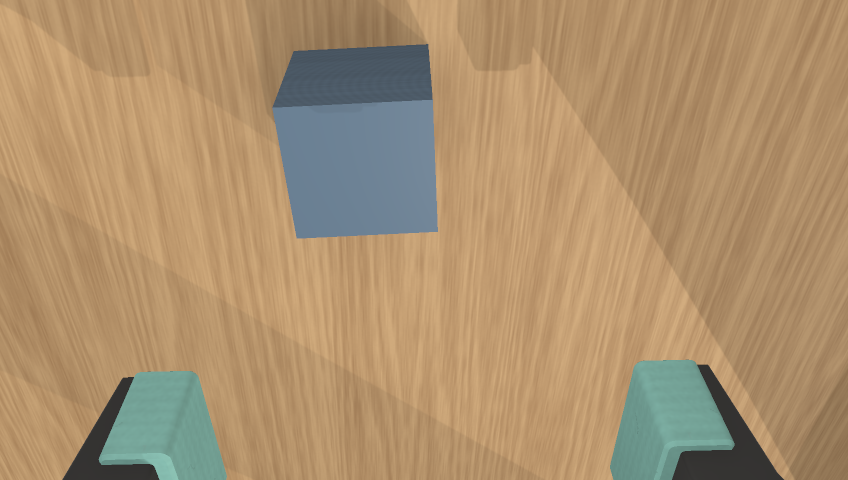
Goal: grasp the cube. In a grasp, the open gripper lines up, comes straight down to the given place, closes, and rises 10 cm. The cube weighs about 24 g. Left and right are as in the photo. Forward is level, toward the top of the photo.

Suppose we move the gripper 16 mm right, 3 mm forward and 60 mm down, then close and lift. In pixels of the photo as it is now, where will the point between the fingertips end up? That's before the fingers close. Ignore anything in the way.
(484, 204)

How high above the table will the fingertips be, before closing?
18 mm

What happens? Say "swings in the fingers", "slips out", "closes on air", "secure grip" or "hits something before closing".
hits something before closing
